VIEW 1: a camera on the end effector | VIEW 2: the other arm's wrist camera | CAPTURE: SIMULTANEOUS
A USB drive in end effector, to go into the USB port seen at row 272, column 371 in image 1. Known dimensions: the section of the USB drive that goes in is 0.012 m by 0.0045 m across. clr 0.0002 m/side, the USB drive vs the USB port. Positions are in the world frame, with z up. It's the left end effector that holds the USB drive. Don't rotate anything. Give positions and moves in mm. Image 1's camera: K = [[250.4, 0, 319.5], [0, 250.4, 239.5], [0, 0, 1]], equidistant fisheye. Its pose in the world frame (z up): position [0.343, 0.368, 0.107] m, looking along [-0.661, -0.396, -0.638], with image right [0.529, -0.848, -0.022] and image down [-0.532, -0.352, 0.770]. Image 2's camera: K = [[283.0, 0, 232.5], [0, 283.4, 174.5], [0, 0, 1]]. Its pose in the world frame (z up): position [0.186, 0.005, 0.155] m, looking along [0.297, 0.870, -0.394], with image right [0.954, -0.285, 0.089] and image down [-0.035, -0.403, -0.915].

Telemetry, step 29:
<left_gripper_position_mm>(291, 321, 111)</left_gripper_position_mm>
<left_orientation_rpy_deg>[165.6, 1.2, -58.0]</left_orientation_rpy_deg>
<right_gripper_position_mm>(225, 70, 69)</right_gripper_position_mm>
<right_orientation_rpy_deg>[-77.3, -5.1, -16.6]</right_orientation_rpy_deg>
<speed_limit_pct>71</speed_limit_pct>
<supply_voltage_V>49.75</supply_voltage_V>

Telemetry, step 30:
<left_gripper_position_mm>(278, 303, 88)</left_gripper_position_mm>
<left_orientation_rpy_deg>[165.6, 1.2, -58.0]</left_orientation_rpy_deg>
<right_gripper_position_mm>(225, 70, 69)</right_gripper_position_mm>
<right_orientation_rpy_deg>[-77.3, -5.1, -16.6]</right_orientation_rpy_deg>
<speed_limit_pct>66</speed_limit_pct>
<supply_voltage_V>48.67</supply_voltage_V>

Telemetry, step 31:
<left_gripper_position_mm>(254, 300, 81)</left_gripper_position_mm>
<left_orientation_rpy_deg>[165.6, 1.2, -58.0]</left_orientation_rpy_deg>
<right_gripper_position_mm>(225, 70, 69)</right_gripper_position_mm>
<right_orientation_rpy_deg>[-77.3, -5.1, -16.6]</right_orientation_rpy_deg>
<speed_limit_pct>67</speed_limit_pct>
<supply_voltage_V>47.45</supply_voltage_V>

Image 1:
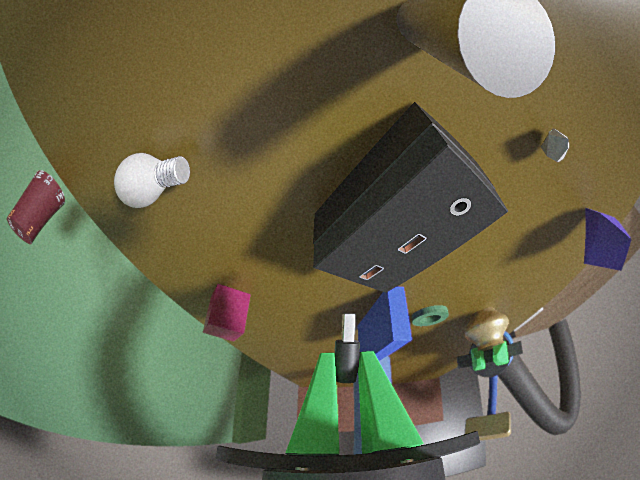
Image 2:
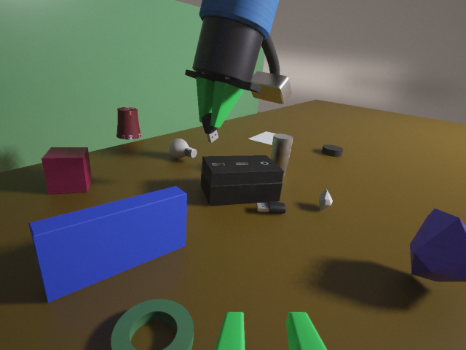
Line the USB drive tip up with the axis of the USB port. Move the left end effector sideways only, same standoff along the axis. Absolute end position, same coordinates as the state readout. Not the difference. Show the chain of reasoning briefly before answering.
Now at (254, 300, 81)
Move by (4, -13, 0)
x: 254 + 4 = 258
y: 300 - 13 = 287
z: 81 + 0 = 81
Final answer: (258, 287, 81)
